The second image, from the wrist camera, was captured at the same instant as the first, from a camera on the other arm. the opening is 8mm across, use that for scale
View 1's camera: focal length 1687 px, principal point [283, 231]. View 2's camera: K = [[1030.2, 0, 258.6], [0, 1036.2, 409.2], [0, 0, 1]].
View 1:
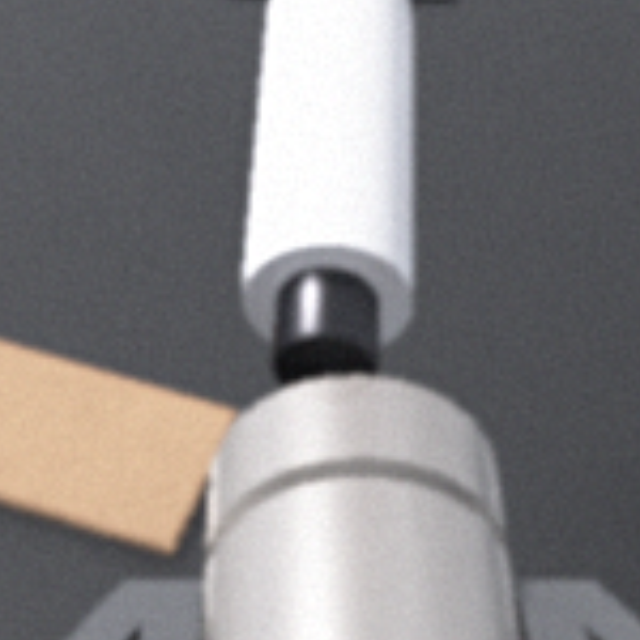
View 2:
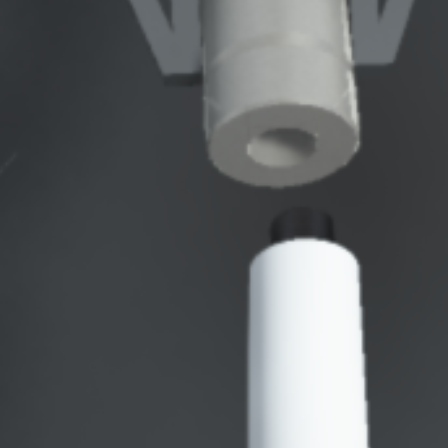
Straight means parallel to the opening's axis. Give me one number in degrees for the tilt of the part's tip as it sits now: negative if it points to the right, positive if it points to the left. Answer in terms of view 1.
+3.2°
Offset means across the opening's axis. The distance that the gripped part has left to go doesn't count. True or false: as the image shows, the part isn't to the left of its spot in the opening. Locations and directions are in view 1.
False
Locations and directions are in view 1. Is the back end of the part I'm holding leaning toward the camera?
Yes.
